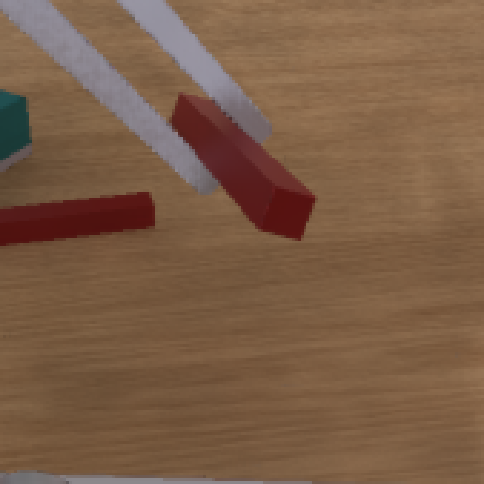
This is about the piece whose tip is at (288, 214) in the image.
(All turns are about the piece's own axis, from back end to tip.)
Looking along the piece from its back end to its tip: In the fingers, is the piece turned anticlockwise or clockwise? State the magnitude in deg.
28° clockwise
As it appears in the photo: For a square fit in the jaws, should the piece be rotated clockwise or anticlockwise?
Clockwise
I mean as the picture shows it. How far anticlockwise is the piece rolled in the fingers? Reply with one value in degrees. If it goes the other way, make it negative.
28
